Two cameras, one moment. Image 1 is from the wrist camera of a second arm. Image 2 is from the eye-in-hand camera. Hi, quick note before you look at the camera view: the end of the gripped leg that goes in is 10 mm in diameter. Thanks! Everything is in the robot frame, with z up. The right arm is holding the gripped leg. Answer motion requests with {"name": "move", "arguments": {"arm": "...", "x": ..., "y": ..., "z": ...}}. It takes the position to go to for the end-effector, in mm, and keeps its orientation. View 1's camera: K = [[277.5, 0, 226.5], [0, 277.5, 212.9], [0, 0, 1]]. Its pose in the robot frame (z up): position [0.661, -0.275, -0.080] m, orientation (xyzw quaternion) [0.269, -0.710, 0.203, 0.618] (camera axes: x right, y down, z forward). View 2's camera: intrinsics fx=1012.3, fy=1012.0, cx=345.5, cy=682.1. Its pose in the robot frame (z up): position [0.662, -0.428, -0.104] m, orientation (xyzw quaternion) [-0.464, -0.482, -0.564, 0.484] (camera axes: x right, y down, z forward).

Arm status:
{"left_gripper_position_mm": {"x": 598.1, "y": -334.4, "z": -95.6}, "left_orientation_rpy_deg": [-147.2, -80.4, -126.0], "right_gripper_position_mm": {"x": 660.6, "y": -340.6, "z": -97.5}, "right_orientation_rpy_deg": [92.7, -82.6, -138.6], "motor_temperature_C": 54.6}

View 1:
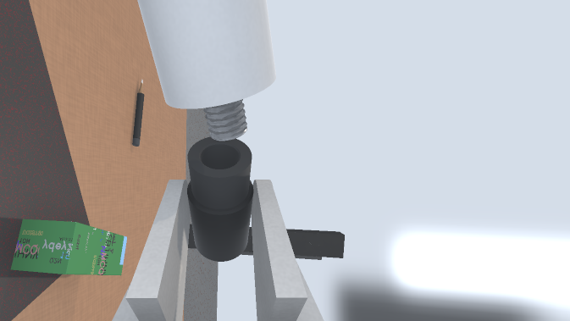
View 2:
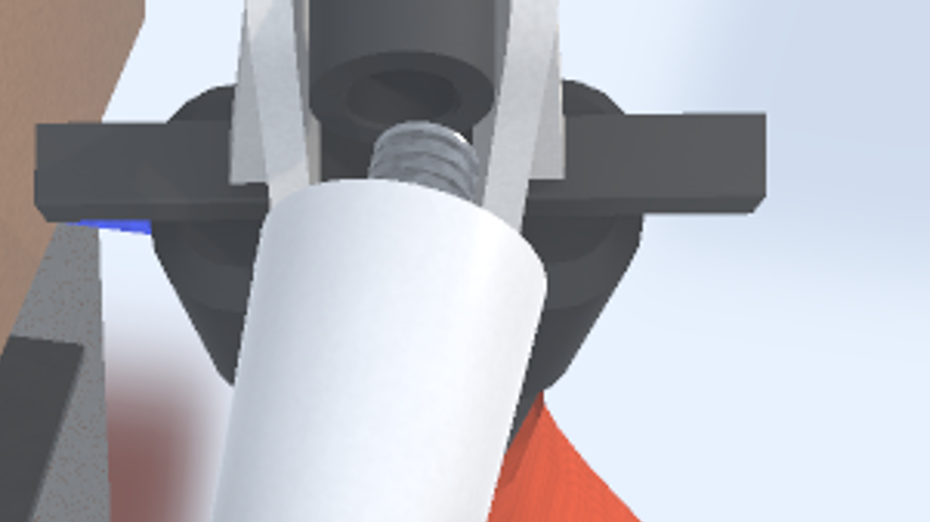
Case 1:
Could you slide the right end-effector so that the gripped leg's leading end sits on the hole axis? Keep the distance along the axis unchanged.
{"name": "move", "arguments": {"arm": "right", "x": 660.8, "y": -338.3, "z": -99.6}}
